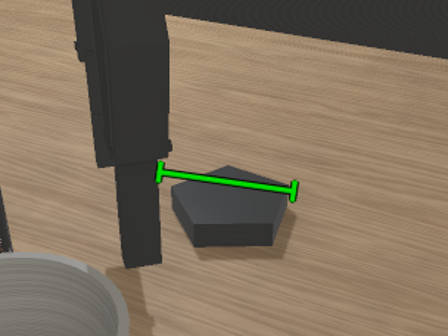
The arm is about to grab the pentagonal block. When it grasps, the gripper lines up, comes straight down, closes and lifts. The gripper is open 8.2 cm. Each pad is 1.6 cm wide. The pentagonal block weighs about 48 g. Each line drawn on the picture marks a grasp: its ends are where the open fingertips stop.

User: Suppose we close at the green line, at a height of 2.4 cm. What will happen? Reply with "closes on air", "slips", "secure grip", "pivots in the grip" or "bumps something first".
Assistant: closes on air
